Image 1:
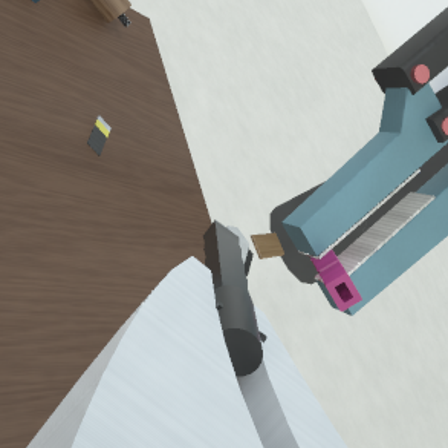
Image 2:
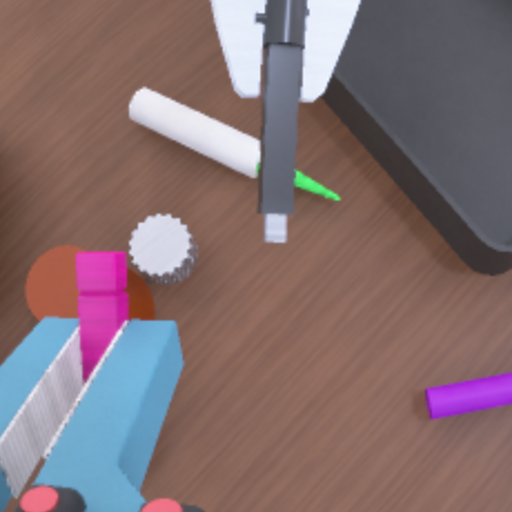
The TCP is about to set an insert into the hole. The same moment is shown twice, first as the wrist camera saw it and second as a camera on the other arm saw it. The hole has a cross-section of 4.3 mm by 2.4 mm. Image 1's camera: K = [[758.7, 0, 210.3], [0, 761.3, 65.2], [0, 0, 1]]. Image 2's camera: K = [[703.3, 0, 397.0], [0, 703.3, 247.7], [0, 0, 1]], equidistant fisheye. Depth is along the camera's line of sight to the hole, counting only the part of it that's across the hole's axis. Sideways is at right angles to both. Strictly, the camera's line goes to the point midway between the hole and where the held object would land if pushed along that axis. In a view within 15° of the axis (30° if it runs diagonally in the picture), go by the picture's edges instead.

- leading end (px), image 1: (219, 227)
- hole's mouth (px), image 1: (344, 292)
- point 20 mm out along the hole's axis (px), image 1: (372, 340)
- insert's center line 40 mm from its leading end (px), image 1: (232, 320)
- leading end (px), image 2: (274, 242)
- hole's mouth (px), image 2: (100, 252)
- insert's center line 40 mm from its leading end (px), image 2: (284, 24)
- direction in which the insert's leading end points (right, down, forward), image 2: [-0.03, 1.00, 0.02]
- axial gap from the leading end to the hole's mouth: 0.08 cm
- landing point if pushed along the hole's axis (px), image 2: (274, 246)
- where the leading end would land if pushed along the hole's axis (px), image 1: (219, 226)

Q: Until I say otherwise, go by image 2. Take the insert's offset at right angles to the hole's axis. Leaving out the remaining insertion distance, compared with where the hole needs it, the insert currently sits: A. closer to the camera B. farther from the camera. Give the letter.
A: B

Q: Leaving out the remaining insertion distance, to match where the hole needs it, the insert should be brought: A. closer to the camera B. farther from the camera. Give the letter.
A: A

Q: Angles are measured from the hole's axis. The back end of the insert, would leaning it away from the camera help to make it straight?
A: No

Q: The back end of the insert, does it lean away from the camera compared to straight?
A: Yes

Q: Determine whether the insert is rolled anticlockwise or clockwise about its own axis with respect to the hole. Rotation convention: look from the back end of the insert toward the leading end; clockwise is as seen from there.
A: anticlockwise

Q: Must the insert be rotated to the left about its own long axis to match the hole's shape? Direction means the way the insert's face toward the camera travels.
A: yes

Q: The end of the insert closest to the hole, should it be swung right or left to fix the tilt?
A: It should be swung right.

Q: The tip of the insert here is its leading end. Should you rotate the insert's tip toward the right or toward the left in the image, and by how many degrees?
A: Toward the right, 3°

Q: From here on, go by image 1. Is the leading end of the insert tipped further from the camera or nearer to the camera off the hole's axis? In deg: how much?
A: further, 2°

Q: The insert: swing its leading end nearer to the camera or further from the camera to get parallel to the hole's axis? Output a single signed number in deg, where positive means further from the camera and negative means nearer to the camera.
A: -2
